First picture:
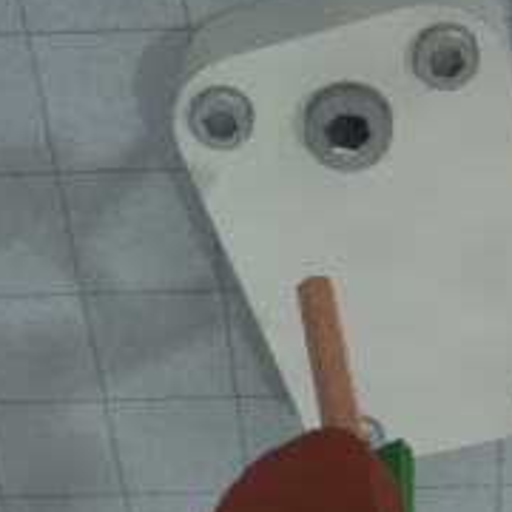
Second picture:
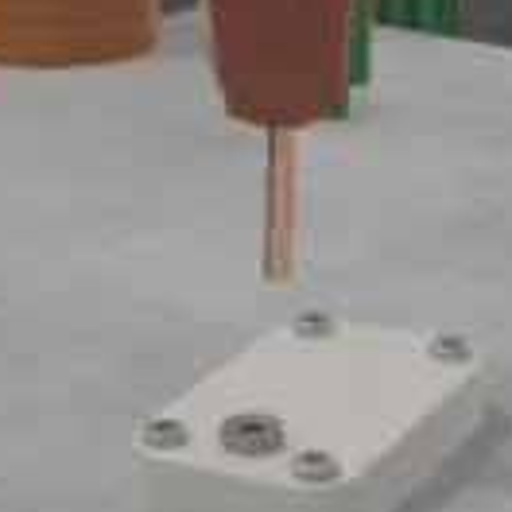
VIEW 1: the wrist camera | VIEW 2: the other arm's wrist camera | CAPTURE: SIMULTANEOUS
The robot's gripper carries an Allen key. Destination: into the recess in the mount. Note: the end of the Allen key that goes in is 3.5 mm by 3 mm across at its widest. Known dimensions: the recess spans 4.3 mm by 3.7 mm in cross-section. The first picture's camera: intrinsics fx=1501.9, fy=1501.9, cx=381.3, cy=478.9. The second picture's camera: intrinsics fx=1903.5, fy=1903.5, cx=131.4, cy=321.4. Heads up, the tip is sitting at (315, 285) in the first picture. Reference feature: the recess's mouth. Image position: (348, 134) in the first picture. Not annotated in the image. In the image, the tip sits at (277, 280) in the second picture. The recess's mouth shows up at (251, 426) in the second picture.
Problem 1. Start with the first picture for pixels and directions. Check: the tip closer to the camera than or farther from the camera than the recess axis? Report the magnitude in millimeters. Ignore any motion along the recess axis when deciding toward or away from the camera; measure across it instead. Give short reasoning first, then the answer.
The first picture: tip at (315, 285), recess at (348, 134)
The second picture: tip at (277, 280), recess at (251, 426)
Let g be the gap along the axis, d the offset away from the first picture's camera, and s the offset to the right in the first picture
s ≈ -2.5 mm
In the first picture it looks 13.1 mm out along the axis: 0.51 g + 0.86 d + 0.01 s = 13.1
In the second picture it looks 18.8 mm out along the axis: 0.91 g + 0.27 d + 0.32 s = 18.8
Solving: g = 20.6 mm, d = 3.0 mm
Final answer: Farther, 3.0 mm

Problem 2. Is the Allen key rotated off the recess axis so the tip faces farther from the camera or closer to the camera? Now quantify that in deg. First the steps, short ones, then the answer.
If it were straight, the Allen key would be seen about 37° from end-on
It's seen about 51° from end-on
Its rear end leans 51 - 37 = 14° farther from the camera, so its tip points closer to the camera
Final answer: Closer, 14°

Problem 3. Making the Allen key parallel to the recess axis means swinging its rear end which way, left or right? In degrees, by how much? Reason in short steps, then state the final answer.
Tip at (315, 285)
10 mm back along its center line: (332, 375)
If it were straight, that would be at (311, 357)
The difference has a component of 21.8 px right
At about 11.91 px/mm, that's 21.8 / 11.91 = 1.8 mm
Its rear end leans asin(1.8 / 10) = 10° that way, so its tip points left
Final answer: Left, 10°
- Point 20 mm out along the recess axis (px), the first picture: (344, 255)
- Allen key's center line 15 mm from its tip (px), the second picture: (280, 164)
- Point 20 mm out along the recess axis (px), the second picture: (248, 286)
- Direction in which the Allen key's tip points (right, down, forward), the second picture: [-0.02, 1.00, 0.09]
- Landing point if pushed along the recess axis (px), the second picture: (280, 425)
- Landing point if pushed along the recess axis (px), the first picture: (321, 158)

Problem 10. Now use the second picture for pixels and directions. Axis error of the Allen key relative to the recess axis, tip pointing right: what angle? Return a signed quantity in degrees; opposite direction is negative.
-3

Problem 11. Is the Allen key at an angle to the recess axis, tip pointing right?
No
